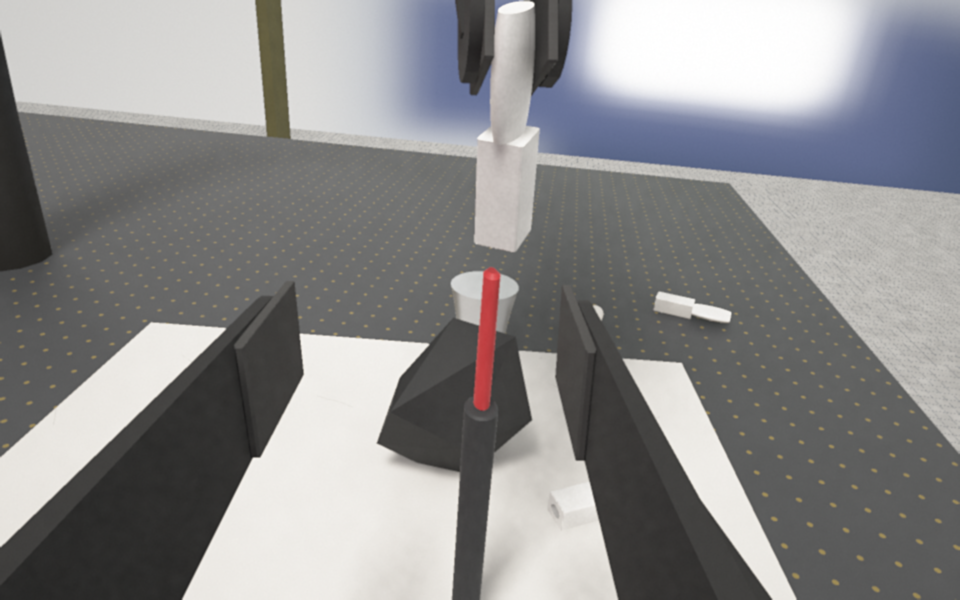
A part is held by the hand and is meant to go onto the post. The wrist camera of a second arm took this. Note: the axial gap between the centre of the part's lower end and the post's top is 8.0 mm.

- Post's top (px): (492,270)
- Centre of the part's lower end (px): (503,236)
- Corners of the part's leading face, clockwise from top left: (492,221), (531,229), (515,253), (473,244)
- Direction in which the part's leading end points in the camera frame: [-0.03, 0.82, 0.58]
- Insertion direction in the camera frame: [-0.07, 0.90, 0.44]
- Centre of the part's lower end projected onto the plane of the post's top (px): (500,269)

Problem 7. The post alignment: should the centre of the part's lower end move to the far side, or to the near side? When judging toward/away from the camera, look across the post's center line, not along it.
Near side

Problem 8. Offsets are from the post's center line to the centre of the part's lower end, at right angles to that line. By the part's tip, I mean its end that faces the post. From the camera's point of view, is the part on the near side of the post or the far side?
The far side.

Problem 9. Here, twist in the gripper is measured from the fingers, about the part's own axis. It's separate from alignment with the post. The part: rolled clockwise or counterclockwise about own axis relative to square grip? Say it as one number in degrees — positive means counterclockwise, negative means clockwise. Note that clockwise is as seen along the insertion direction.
-28

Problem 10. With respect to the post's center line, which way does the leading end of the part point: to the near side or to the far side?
Far side

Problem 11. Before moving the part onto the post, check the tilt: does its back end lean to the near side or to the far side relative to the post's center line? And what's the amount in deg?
Near side, 9°

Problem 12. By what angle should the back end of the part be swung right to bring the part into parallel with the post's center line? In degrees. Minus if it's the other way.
1

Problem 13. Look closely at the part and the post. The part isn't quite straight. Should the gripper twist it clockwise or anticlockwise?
anticlockwise

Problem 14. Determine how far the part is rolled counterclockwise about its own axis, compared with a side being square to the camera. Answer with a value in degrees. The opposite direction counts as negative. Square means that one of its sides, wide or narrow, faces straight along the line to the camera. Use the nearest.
-18
